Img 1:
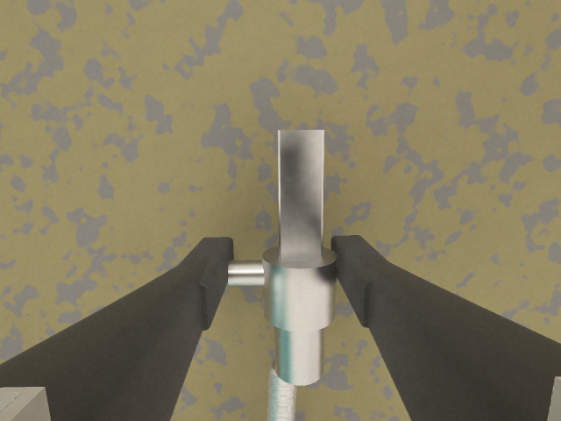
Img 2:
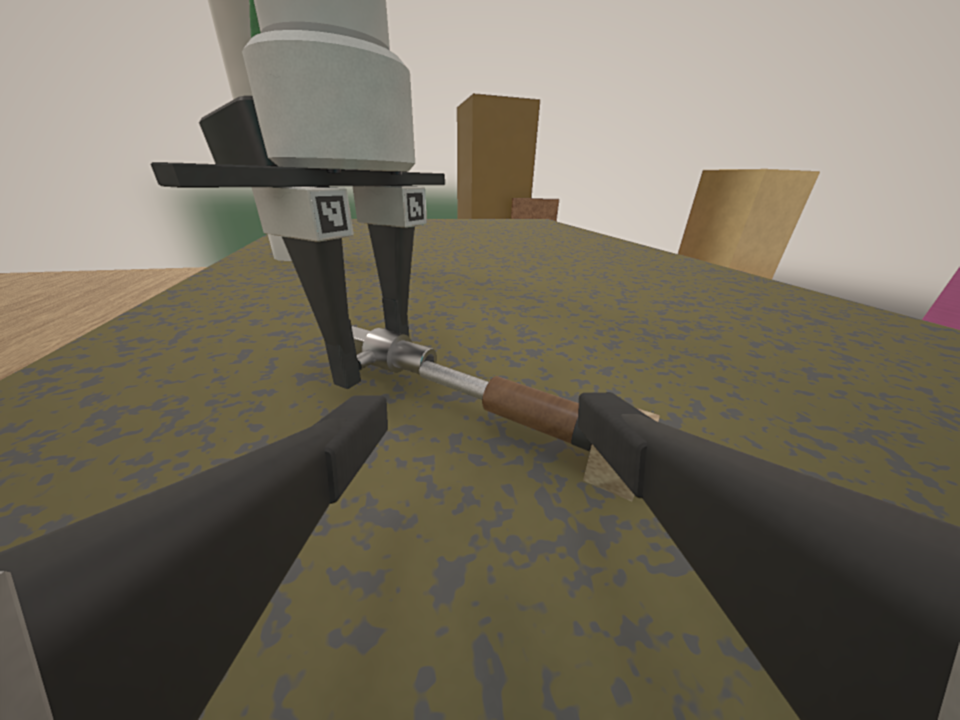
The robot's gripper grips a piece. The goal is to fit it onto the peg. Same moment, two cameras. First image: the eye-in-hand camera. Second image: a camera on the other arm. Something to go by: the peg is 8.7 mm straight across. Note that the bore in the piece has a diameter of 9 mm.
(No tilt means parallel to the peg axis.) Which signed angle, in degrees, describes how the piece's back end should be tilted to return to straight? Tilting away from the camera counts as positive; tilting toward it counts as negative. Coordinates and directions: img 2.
+3°

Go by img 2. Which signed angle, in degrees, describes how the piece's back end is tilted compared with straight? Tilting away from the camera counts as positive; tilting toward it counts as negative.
-3°

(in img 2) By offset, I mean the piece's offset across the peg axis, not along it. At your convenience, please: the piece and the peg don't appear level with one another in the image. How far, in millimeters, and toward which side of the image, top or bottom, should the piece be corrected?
Toward the bottom, 3.9 mm

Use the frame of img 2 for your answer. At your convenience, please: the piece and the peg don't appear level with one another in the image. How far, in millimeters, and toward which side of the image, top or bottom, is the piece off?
Toward the top, 3.9 mm

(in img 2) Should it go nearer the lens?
Yes

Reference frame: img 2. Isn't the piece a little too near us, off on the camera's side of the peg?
No

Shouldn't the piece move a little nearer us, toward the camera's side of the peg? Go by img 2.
Yes

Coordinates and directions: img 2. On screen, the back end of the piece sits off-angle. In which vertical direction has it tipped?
Down

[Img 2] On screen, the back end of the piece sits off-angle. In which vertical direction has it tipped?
Down

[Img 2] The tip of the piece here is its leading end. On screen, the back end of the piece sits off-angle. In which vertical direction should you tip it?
Up
